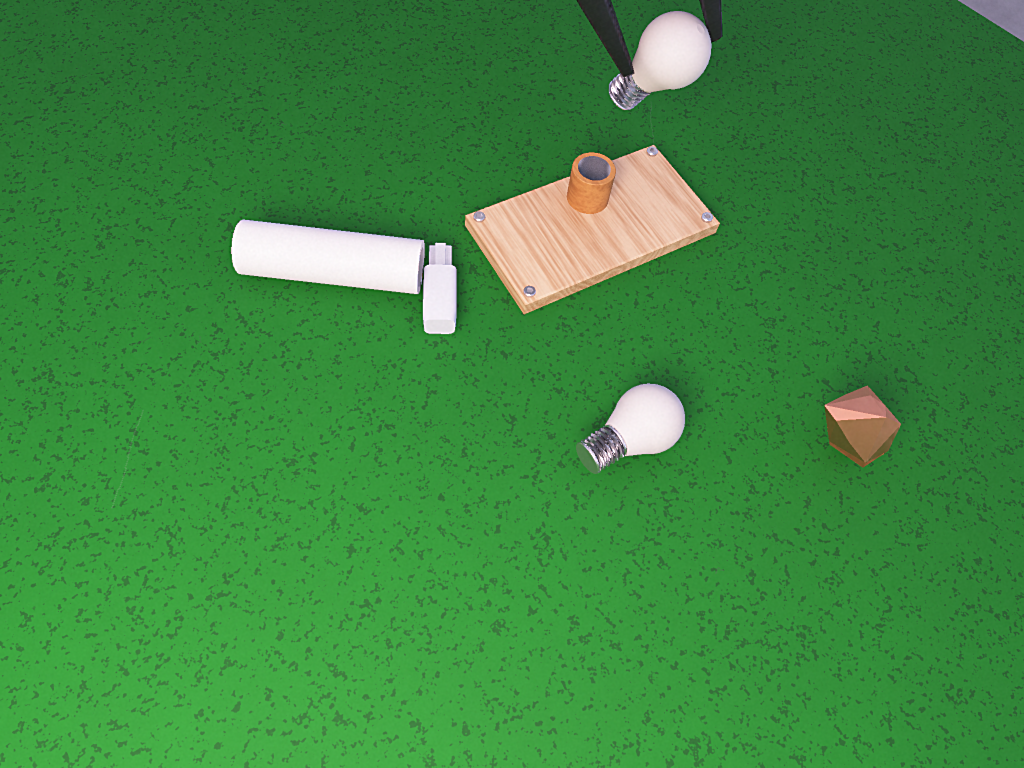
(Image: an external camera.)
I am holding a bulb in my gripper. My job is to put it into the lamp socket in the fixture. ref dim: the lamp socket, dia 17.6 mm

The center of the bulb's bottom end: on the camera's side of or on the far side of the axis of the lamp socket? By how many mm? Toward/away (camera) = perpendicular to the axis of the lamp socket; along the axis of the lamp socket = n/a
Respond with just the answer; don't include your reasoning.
10 mm to the far side

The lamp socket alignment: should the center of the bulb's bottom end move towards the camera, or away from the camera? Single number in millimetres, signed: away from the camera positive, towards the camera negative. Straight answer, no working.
-10

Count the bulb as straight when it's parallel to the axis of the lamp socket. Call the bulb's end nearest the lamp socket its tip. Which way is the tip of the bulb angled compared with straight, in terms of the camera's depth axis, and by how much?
Away from the camera, 3°

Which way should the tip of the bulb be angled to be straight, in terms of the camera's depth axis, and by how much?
Toward the camera, 3°

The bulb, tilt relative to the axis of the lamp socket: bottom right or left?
left

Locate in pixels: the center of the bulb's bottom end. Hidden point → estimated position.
(620, 95)

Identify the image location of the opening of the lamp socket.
(594, 168)

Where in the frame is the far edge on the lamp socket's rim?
(597, 156)

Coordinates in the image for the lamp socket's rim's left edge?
(578, 164)

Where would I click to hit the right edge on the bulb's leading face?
(632, 104)

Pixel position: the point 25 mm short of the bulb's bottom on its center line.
(656, 66)

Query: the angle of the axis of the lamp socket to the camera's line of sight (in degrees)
45

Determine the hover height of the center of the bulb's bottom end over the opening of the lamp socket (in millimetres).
41

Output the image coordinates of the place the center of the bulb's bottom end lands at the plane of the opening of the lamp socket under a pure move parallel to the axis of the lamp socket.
(606, 156)
